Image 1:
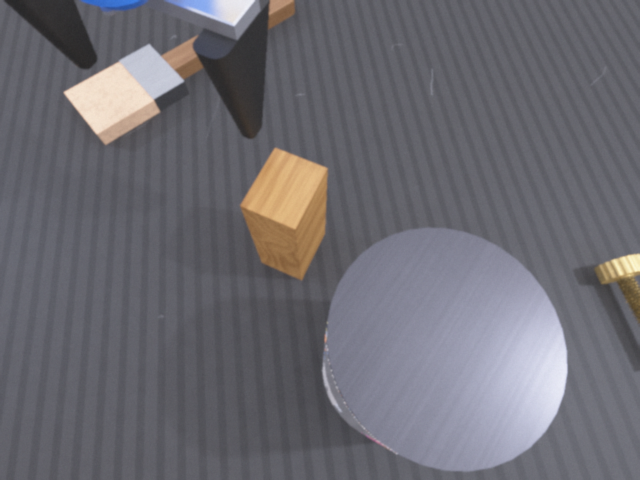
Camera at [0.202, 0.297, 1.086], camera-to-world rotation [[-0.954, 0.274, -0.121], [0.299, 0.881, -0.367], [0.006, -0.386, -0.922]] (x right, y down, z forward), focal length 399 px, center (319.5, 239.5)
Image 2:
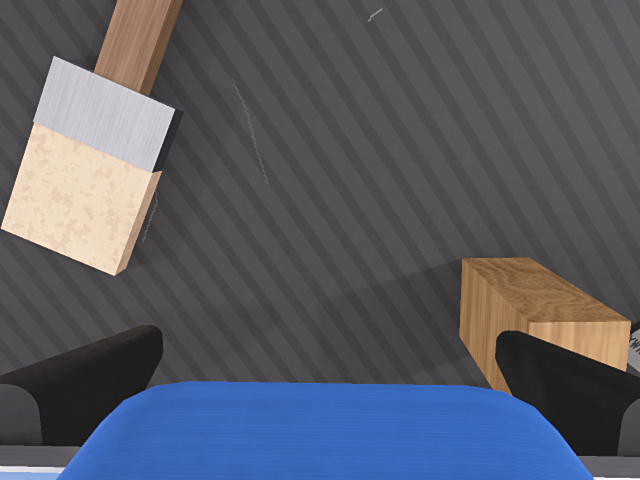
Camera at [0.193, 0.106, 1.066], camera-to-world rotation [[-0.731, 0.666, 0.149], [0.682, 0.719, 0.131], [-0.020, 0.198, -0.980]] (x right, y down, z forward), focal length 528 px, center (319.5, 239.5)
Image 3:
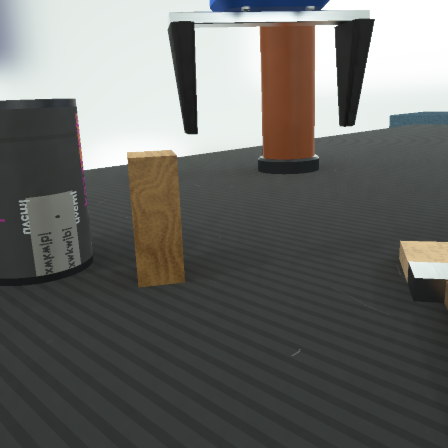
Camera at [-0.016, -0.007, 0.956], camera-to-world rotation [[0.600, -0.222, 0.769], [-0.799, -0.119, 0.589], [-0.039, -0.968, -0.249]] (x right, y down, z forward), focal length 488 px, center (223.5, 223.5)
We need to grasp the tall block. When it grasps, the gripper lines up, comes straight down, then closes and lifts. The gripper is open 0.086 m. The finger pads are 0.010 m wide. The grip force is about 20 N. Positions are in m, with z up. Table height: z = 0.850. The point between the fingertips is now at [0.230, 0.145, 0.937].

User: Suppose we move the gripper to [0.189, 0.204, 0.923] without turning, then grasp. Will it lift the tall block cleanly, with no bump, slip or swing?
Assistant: Yes

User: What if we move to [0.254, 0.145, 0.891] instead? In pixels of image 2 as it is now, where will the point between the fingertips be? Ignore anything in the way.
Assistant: [279, 336]

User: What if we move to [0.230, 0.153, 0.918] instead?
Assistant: [347, 338]

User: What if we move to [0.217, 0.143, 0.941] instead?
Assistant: [362, 312]

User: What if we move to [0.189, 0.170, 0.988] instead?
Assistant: [620, 418]

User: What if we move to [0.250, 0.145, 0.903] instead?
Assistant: [283, 343]

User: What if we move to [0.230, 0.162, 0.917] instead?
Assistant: [366, 357]

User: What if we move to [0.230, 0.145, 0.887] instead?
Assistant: [328, 288]
